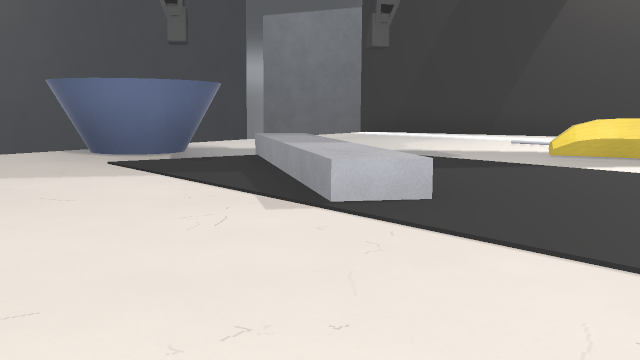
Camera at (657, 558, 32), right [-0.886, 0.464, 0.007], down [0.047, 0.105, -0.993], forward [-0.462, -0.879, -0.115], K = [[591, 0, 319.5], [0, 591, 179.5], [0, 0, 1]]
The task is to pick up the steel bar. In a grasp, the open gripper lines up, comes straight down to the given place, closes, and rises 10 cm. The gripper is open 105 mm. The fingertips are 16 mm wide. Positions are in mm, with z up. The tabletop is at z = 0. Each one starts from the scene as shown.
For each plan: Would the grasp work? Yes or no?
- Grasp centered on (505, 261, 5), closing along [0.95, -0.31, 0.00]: Yes
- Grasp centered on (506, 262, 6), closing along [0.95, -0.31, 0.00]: Yes
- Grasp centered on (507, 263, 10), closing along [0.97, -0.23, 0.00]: Yes
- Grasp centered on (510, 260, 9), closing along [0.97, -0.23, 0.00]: Yes
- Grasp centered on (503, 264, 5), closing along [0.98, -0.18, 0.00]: Yes
